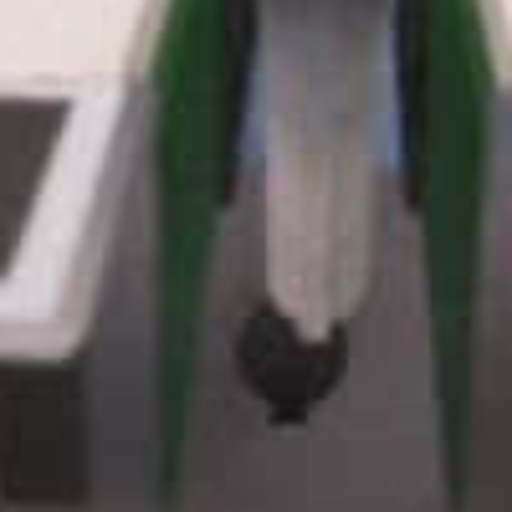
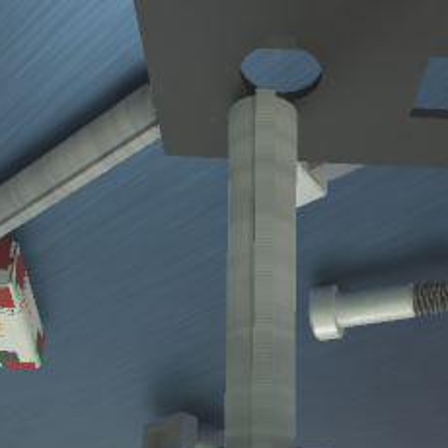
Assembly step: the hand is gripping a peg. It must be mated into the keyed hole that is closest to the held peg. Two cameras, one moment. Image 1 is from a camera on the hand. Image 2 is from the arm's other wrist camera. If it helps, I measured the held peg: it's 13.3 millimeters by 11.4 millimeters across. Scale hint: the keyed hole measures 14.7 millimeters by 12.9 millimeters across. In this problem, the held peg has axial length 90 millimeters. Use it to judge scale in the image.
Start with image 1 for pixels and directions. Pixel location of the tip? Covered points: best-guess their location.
[317, 281]

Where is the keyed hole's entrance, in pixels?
[292, 352]

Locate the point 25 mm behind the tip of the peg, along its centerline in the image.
[320, 171]

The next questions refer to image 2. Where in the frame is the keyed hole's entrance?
[280, 74]

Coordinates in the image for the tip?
[263, 111]

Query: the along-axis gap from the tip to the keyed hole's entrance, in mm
0.6

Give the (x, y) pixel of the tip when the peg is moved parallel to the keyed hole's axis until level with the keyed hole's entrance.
[263, 108]

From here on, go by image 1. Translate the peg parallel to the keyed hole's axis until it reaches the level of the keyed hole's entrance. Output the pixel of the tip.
[317, 283]

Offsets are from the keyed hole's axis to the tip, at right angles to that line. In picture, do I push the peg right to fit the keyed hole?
No

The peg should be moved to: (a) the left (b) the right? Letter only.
a

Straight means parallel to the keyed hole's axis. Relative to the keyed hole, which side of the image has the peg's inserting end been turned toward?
Right

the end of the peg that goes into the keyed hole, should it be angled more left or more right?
left

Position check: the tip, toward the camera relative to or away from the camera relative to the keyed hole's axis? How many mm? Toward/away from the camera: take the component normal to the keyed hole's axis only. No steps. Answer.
8.5 mm away

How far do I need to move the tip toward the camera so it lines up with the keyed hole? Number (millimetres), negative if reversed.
+8.5

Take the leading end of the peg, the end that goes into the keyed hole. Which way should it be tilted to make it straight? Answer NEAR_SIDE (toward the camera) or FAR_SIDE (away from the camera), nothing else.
FAR_SIDE

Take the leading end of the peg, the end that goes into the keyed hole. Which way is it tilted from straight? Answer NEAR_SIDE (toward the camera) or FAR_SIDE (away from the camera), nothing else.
NEAR_SIDE
